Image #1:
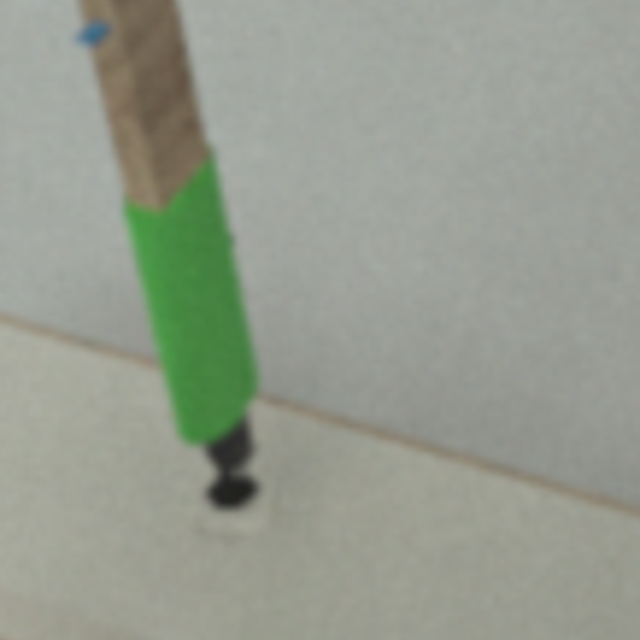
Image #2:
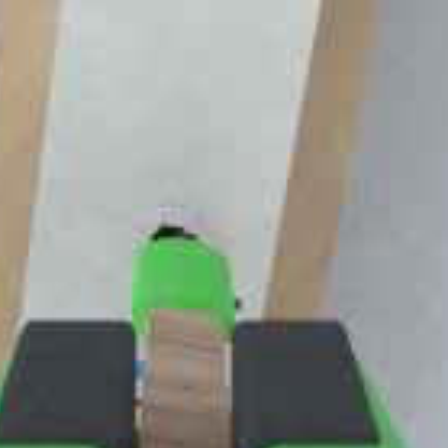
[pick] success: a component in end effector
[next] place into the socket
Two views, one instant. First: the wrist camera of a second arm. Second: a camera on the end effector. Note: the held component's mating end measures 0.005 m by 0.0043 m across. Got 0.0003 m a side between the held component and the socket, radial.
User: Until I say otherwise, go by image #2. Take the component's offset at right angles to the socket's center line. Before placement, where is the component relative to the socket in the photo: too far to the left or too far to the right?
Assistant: It's too far to the right.

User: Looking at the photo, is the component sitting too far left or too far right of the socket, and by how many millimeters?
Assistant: Too far right, 1.7 mm
